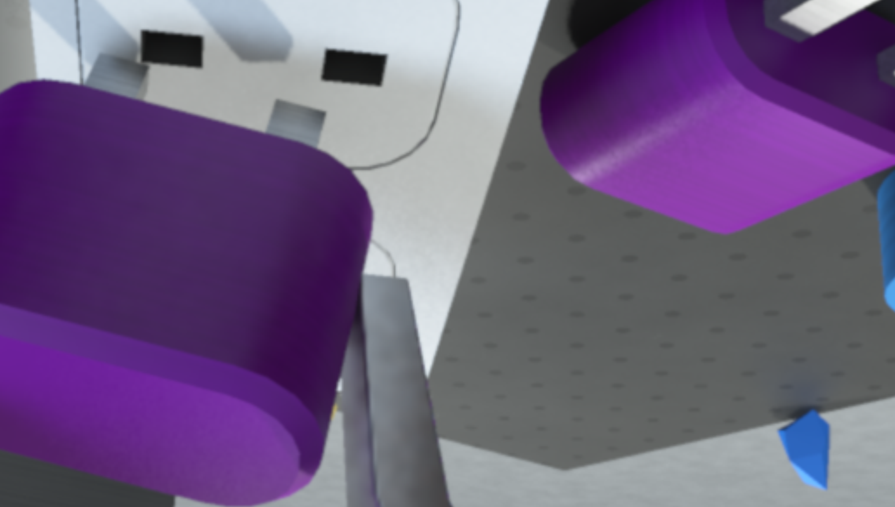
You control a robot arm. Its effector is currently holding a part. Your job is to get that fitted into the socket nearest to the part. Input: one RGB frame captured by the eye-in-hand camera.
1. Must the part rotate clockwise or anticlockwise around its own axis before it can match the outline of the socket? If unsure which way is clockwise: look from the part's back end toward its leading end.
anticlockwise
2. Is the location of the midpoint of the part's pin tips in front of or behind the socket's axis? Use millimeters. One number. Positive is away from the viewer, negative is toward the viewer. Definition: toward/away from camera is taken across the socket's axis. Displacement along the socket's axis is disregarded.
+4
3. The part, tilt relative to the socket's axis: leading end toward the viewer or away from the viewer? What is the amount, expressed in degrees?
away, 6°
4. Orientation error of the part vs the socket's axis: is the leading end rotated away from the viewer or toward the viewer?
away
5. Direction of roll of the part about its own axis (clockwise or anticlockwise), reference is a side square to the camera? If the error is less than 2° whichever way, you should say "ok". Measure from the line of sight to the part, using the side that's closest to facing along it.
anticlockwise
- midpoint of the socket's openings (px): (263, 58)
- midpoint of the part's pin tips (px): (211, 92)
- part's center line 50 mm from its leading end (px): (93, 403)
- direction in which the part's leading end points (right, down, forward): [0.20, -0.74, 0.64]
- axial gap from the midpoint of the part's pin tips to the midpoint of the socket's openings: 2 mm
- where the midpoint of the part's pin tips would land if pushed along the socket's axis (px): (213, 78)
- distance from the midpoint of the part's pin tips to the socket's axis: 7 mm
